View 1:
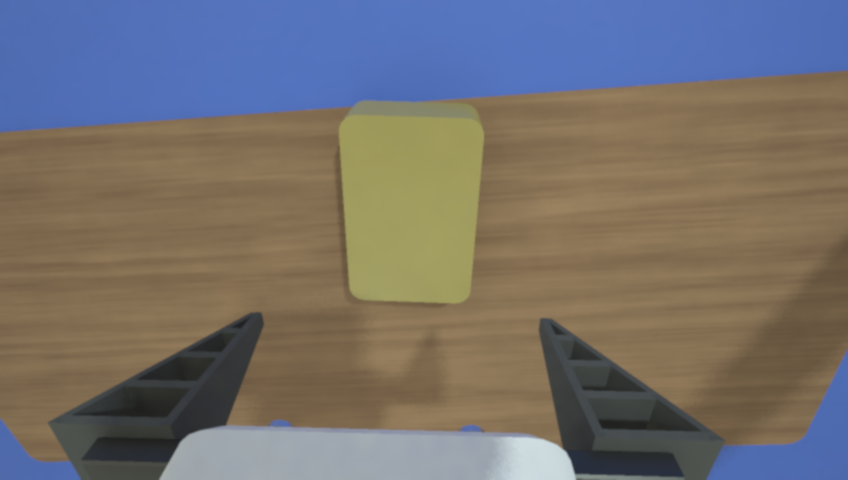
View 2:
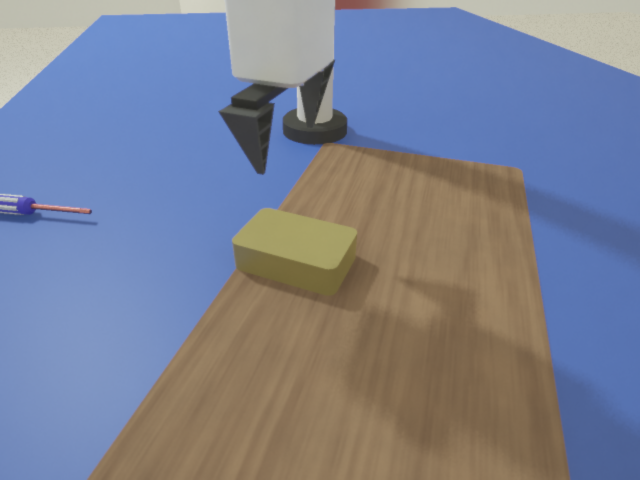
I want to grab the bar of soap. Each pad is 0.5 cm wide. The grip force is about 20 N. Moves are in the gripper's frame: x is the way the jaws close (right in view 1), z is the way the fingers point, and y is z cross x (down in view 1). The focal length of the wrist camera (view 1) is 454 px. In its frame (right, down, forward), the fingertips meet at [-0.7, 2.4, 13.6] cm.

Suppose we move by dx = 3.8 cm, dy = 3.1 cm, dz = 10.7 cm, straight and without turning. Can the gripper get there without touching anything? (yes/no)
no
